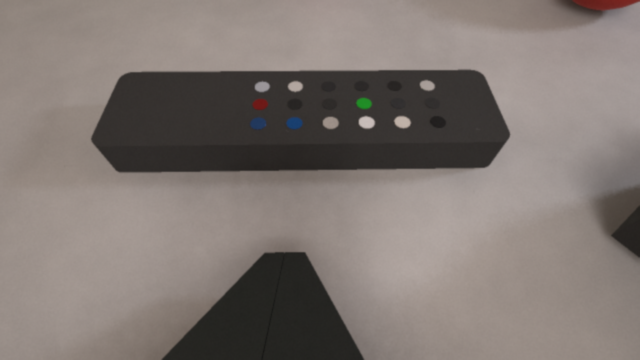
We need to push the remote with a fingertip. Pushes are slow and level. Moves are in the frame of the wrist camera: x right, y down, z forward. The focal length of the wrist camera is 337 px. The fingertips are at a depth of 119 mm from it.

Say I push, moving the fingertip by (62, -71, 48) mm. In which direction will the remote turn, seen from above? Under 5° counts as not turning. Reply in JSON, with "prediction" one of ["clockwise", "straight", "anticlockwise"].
{"prediction": "anticlockwise"}
